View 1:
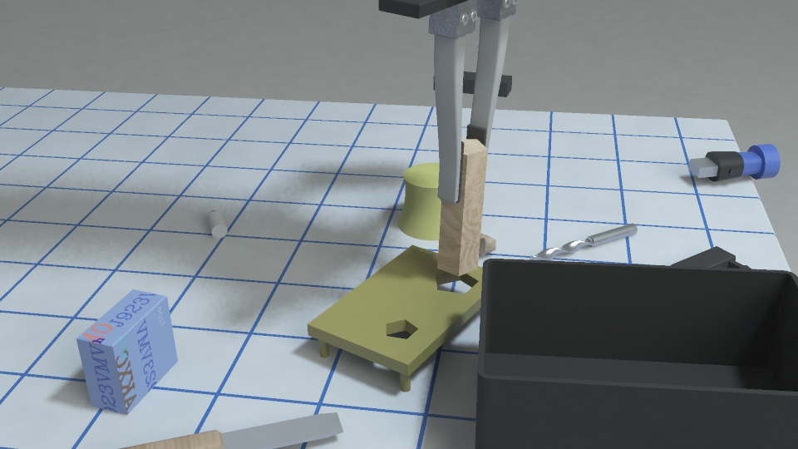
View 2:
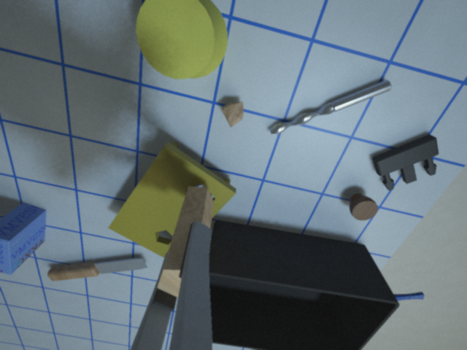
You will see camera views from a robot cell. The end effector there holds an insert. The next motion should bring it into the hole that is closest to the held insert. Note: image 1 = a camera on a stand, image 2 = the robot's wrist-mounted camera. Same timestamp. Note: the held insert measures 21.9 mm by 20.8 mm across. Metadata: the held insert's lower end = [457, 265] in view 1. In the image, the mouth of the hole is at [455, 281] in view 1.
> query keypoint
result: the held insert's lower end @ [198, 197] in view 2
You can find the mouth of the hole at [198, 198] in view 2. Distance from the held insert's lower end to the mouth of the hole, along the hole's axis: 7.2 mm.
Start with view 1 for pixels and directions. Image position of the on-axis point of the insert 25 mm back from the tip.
[459, 224]

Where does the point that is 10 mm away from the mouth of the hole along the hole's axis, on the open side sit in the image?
[455, 266]

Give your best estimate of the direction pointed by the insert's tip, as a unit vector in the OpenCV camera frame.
[-0.03, 0.88, 0.47]

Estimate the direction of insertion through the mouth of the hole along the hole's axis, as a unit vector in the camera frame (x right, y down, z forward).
[0.02, 0.88, 0.47]

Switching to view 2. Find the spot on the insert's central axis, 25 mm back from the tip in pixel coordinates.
[193, 220]

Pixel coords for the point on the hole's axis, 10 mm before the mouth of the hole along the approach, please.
[196, 205]

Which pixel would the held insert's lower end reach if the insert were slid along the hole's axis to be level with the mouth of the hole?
[200, 192]

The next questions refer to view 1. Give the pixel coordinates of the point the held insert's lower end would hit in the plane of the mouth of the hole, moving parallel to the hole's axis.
[456, 276]

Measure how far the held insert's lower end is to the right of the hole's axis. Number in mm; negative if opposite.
1

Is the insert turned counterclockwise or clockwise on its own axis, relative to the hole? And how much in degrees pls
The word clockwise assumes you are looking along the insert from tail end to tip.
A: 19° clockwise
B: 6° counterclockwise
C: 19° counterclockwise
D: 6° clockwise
A

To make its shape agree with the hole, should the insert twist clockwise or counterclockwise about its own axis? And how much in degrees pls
19° counterclockwise

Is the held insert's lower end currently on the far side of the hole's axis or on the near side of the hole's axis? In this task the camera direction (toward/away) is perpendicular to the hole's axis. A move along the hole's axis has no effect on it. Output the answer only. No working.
Far side

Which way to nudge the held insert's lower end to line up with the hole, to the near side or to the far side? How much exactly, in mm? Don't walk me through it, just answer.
6 mm to the near side
